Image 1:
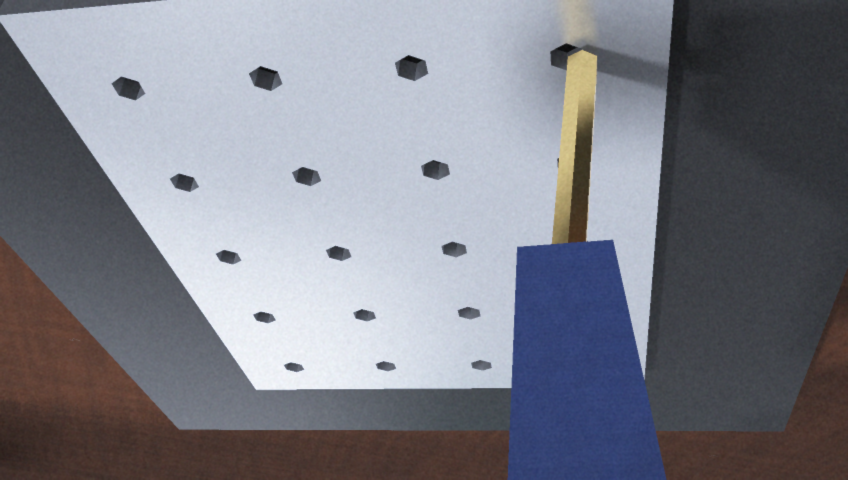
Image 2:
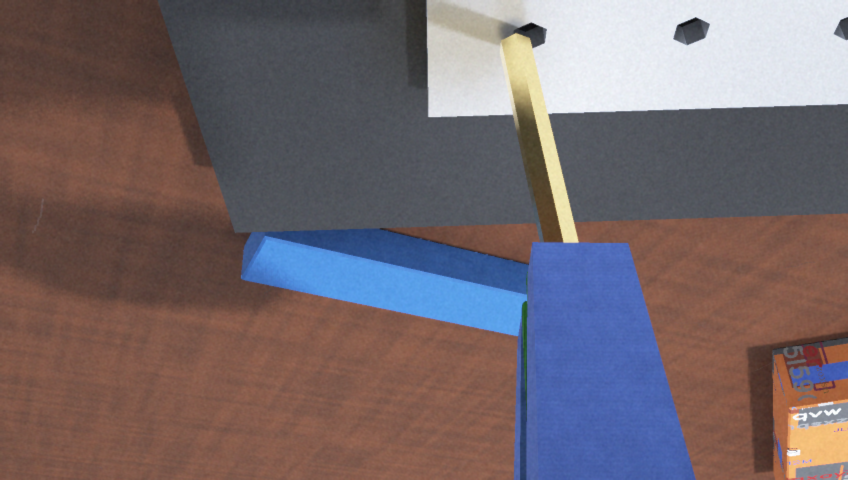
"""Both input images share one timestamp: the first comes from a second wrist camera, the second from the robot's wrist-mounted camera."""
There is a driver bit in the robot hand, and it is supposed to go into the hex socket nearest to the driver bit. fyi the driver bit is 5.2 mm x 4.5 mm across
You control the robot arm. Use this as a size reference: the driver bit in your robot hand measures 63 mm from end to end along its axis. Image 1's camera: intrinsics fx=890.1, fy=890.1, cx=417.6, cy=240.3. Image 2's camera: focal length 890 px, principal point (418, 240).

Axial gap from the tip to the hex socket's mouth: 1 mm
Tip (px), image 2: (514, 44)
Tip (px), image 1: (582, 61)
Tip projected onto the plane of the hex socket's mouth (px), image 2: (513, 37)
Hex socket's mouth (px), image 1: (566, 57)
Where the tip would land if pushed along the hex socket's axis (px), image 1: (582, 55)
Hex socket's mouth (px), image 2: (529, 36)
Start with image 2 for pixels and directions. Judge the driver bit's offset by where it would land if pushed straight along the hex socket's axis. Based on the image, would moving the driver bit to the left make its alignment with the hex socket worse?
Yes
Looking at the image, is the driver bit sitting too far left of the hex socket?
Yes
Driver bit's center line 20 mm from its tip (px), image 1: (575, 155)
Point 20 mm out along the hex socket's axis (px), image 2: (542, 134)
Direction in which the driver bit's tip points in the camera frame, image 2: [-0.10, -0.84, 0.54]
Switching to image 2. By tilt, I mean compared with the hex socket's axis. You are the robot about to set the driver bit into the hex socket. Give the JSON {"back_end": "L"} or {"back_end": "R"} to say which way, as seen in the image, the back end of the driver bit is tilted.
{"back_end": "R"}
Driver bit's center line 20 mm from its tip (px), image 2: (537, 144)
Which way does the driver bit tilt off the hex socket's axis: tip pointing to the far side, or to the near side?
Near side
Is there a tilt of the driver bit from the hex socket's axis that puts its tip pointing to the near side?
Yes
